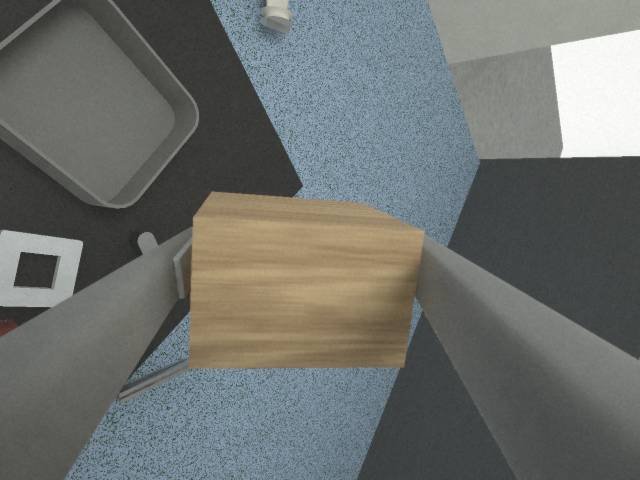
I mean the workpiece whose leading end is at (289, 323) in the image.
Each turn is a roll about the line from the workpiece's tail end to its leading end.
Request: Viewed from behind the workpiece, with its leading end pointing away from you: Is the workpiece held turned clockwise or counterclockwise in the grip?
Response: Counterclockwise

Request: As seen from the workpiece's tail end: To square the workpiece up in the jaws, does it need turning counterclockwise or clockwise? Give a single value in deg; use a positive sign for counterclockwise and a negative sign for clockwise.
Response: -9

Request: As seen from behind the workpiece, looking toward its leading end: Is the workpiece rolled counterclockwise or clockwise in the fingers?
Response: Counterclockwise

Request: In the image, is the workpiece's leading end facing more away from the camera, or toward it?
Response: Away
